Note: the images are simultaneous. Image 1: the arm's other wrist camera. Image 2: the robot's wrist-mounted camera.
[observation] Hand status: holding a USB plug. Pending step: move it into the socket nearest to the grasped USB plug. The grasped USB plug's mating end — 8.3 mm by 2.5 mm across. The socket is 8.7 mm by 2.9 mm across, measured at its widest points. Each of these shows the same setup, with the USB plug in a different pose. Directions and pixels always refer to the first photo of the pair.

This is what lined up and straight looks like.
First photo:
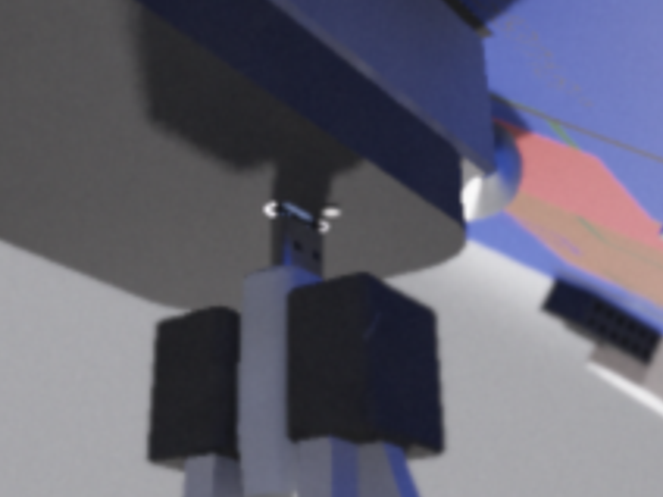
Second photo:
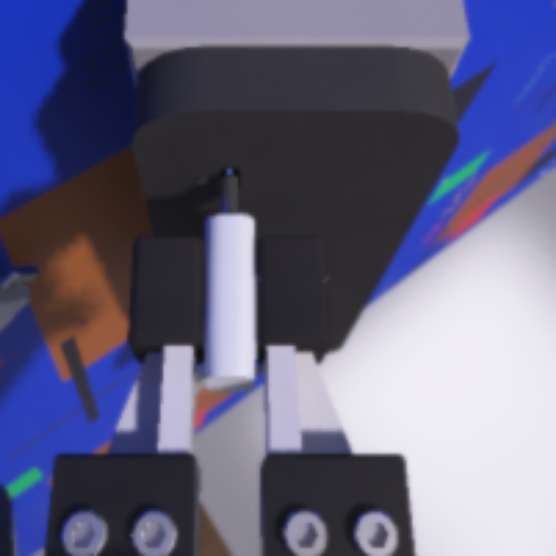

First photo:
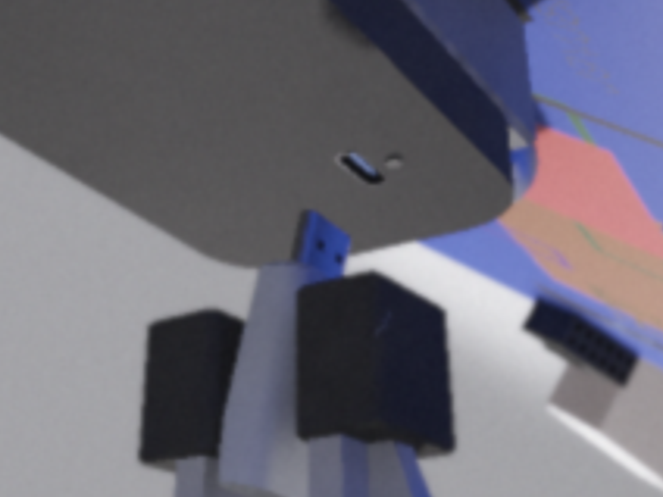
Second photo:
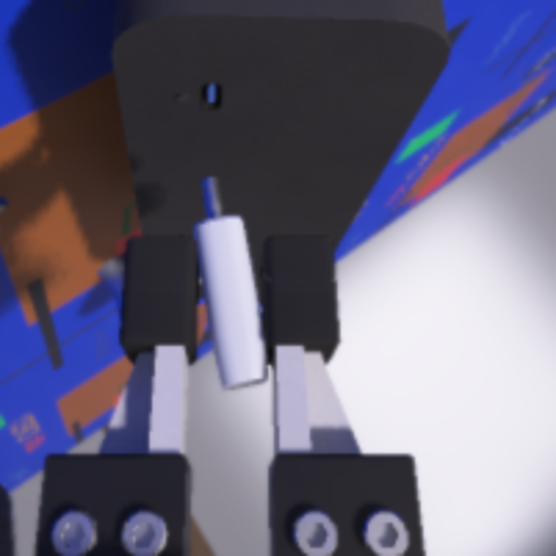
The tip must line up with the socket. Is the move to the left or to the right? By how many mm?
4.2 mm right
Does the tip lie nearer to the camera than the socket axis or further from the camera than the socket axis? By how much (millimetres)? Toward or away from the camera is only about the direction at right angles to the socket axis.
7.3 mm nearer
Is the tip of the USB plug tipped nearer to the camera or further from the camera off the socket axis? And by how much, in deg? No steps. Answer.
2.9 degrees nearer
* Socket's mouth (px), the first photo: [362, 169]

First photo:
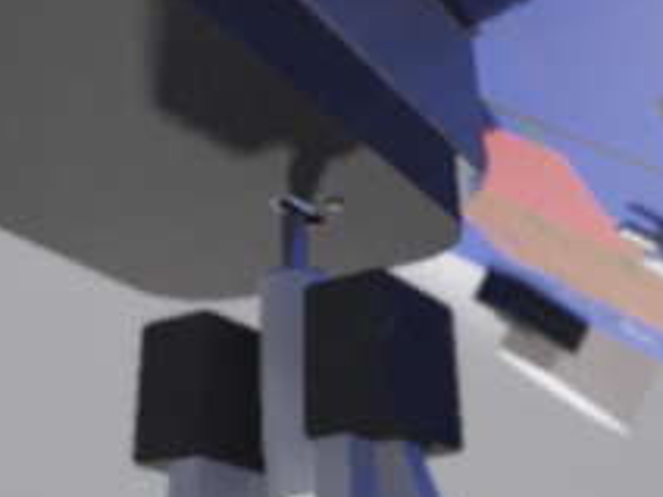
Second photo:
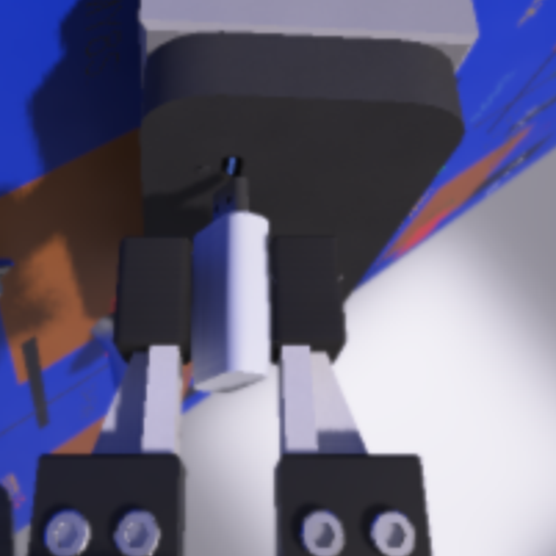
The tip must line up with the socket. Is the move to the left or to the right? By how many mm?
0.8 mm right
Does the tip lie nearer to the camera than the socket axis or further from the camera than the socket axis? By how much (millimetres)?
1.6 mm nearer
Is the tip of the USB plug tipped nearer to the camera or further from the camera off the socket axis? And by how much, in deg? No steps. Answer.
2.0 degrees nearer
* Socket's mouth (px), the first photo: [301, 211]

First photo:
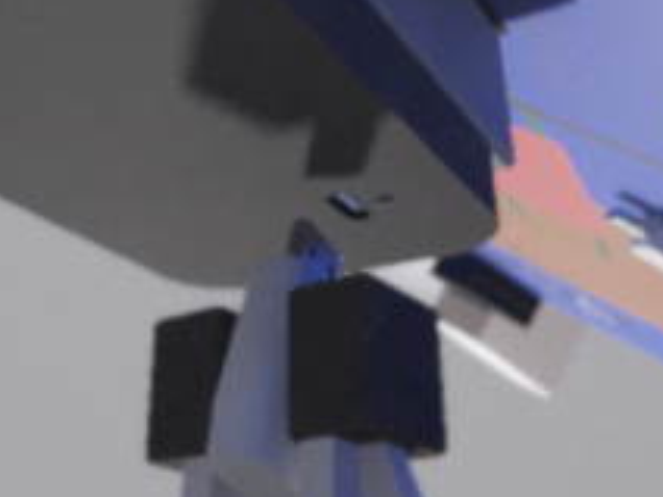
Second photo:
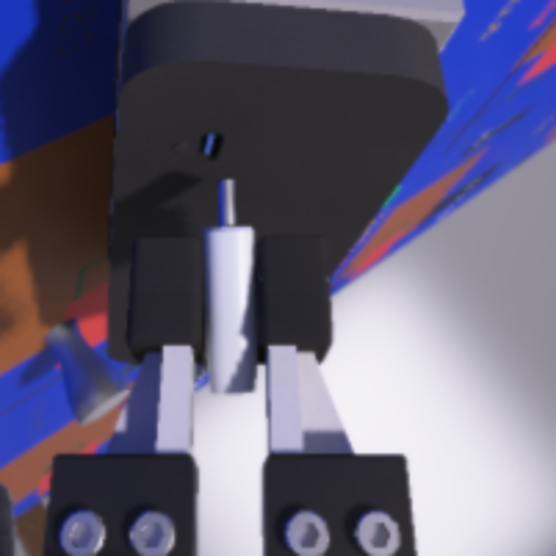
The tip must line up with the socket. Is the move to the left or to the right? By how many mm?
3.6 mm right
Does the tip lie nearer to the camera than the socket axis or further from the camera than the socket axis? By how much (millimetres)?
1.3 mm nearer
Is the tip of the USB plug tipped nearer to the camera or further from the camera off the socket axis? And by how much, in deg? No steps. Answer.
17.1 degrees further
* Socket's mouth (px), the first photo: [348, 207]

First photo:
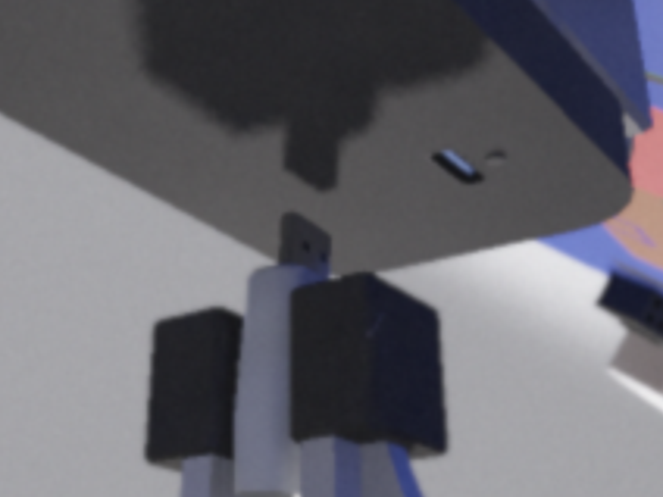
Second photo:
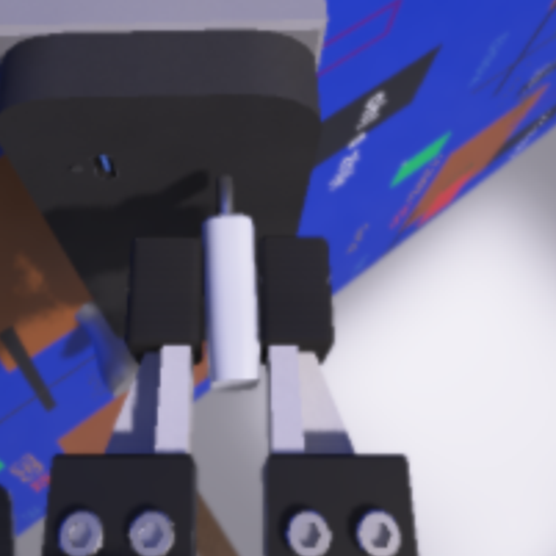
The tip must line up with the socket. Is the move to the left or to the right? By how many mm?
16.2 mm right
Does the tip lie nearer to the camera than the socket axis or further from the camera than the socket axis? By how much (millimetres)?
8.3 mm further
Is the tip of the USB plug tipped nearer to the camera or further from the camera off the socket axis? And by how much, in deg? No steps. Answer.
0.2 degrees further
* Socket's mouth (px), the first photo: [458, 167]

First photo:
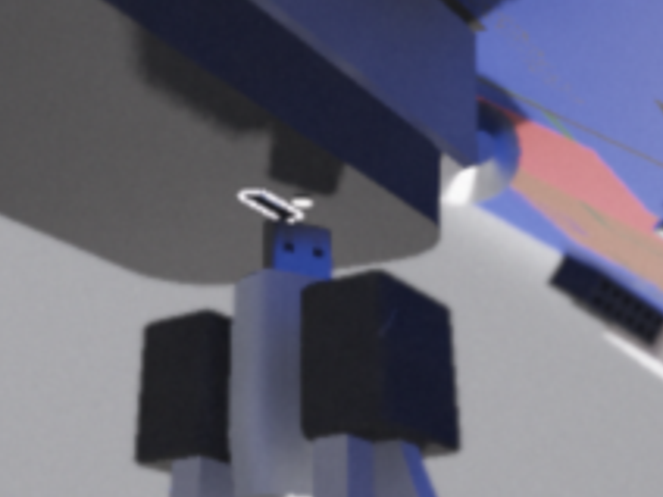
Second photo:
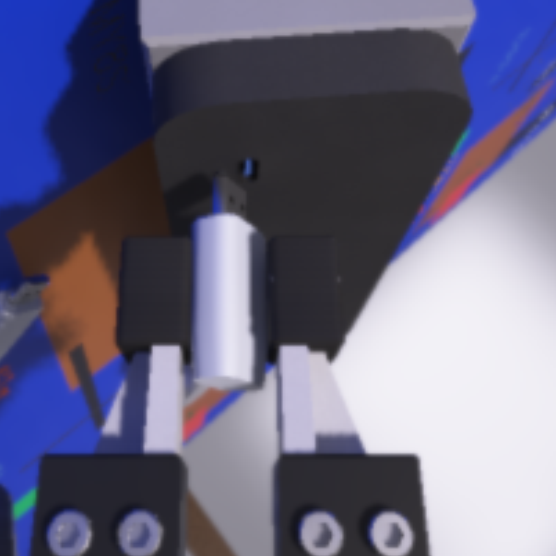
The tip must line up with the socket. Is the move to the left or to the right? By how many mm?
3.1 mm left
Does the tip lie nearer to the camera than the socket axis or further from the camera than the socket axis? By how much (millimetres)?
1.1 mm nearer
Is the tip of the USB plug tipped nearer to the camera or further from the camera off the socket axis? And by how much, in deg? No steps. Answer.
2.8 degrees further
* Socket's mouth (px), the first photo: [271, 205]
